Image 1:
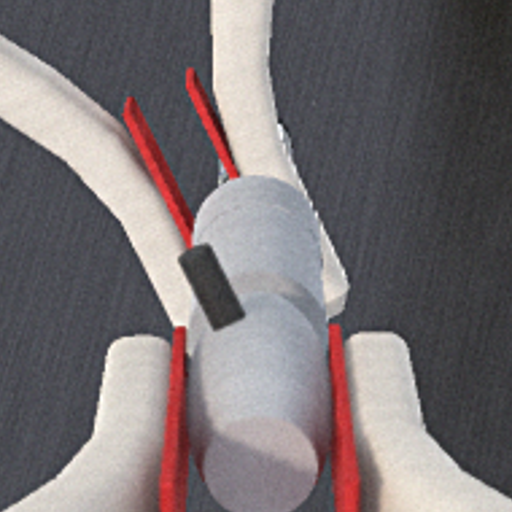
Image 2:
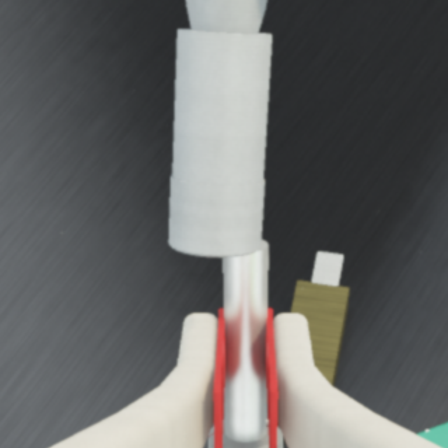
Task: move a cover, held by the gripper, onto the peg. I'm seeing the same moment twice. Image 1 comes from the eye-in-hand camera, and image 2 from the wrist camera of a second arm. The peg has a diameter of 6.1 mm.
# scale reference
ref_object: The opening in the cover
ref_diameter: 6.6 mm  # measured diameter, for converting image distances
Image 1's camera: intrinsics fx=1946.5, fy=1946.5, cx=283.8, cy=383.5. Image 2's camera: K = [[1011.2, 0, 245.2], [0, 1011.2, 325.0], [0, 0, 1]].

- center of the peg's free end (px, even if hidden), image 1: (266, 345)
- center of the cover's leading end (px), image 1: (256, 234)
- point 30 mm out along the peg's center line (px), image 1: (272, 437)
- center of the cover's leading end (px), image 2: (214, 246)
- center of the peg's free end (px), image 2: (245, 244)
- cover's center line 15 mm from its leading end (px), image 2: (220, 126)
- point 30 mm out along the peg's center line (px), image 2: (245, 17)
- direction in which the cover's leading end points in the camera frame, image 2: [-0.06, 0.95, 0.30]
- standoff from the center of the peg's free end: 3.5 mm
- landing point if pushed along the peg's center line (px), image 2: (214, 272)
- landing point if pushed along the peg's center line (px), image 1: (256, 227)
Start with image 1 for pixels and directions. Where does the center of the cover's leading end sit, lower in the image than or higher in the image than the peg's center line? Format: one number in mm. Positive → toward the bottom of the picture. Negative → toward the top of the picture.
-11.3
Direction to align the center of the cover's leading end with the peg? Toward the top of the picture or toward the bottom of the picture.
down
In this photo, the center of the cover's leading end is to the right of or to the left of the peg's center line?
left
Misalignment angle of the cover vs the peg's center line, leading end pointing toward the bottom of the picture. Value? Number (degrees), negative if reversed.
-7
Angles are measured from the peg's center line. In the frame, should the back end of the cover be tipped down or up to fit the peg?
up
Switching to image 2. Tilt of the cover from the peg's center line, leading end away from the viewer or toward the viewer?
toward
